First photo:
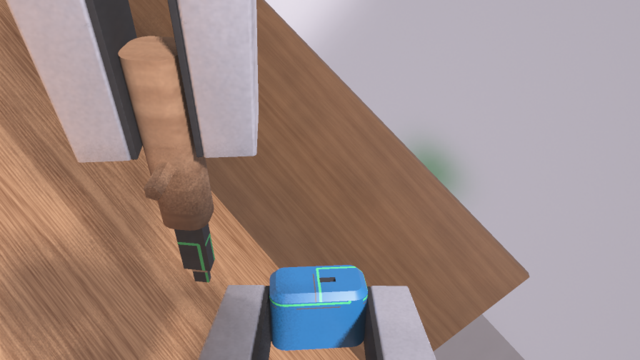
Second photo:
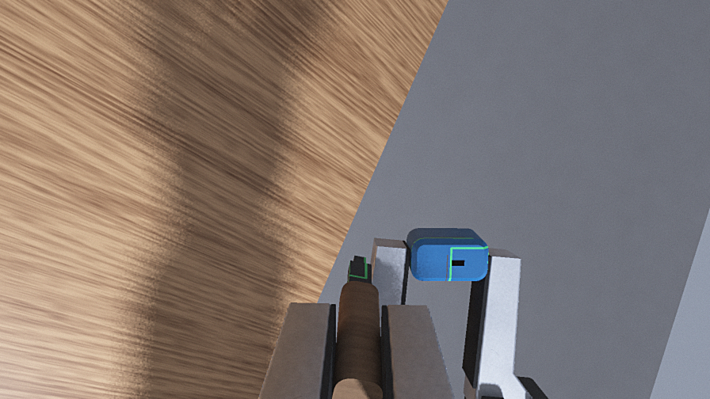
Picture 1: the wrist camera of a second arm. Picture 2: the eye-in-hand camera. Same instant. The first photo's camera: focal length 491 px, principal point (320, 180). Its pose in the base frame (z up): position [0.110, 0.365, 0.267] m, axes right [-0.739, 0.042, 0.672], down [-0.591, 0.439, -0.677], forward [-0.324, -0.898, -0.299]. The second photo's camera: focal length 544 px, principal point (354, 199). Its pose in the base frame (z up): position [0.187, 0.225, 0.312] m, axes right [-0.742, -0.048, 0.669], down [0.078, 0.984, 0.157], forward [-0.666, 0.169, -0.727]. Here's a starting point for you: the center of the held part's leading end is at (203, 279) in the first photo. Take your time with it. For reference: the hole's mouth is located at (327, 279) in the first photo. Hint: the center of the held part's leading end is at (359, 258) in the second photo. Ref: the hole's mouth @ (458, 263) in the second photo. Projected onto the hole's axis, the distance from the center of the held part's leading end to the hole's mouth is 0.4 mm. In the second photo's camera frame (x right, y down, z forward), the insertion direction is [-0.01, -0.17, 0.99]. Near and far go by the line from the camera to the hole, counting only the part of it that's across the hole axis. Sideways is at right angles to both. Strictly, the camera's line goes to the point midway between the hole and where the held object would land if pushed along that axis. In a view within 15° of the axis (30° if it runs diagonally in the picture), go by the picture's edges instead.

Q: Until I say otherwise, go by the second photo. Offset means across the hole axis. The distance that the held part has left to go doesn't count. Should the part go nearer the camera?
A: No
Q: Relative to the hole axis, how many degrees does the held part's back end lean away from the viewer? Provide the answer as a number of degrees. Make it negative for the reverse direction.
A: +11
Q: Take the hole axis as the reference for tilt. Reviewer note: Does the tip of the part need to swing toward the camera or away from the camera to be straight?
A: The tip needs to swing 11° away from the camera.
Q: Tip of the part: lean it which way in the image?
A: Left
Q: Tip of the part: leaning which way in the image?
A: Right
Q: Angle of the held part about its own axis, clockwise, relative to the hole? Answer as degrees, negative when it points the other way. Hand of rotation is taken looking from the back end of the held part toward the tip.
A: +11
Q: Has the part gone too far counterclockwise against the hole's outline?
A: No
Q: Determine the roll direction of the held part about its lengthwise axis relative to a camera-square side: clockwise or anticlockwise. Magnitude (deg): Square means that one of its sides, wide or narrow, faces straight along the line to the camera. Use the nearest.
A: 11° clockwise
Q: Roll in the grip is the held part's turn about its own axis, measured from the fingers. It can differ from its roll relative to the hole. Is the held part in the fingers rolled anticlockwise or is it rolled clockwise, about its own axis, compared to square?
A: clockwise
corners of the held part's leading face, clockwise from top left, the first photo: (196, 276), (211, 277), (209, 282), (194, 281)
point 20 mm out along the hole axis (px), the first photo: (329, 207)
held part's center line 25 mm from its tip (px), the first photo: (185, 200)
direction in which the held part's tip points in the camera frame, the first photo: [-0.01, 0.78, 0.63]
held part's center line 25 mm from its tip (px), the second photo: (358, 305)
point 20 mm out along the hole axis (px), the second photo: (472, 284)
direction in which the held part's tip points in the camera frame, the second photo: [0.02, -0.38, 0.92]
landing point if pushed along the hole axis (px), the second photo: (359, 258)
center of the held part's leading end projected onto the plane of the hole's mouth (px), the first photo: (203, 280)
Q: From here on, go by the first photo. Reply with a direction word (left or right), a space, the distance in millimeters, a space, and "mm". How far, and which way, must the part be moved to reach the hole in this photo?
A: right 30 mm
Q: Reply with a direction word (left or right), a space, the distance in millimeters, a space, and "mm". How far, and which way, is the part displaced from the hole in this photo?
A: left 30 mm
